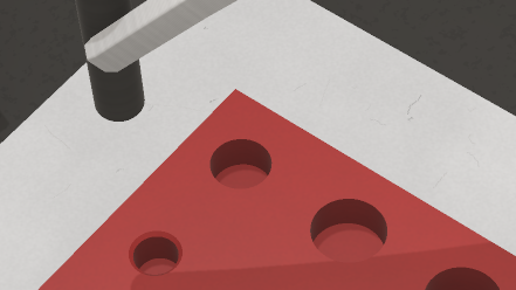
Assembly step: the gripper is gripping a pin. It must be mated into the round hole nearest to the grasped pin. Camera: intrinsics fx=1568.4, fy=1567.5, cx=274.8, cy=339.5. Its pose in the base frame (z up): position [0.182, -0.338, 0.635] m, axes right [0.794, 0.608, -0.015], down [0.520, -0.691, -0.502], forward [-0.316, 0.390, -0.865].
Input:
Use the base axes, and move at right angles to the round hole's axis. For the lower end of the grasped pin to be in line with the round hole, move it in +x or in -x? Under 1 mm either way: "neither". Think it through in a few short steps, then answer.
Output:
Move right ≈ 2.2 mm, along [0.68, 0.73, 0.00]
Move away from the camera ≈ -2.2 mm, along [-0.73, 0.68, 0.00]
x: 2.2 × 0.68 + -2.2 × -0.73 = 3.1 mm
Answer: +x
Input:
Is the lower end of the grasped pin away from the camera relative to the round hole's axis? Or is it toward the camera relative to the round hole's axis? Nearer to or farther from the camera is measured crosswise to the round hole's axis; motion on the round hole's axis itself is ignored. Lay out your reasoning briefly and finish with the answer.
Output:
Tip at (119, 102), round hole at (155, 253)
Gap along the axis ≈ 42.9 mm
Pushed straight in, it lands at (142, 245)
Its miss has a component of 9.6 px away from the camera
Scale that way ≈ 4.37 px/mm
Offset = 9.6 / 4.37 = 2.2 mm
Answer: Away
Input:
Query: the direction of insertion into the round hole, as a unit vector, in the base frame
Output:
[0.00, 0.00, -1.00]
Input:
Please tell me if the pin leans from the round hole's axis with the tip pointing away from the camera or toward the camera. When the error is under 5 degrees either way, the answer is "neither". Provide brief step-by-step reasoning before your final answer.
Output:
Tip at (119, 102)
20 mm back along its center line: (107, 25)
If it were straight, that would be at (106, 21)
The difference has a component of 3.8 px toward the camera
At about 4.87 px/mm, that's 3.8 / 4.87 = 0.8 mm
Its tail end leans asin(0.8 / 20) = 2° that way, so its tip points away from the camera
Answer: neither
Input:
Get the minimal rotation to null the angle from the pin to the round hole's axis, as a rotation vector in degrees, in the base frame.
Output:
[-2, -2, 0]
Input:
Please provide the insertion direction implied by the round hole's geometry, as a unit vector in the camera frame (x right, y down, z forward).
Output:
[0.02, 0.50, 0.86]
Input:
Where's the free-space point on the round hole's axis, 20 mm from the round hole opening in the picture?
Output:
(146, 191)
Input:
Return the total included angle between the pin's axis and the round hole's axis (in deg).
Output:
2
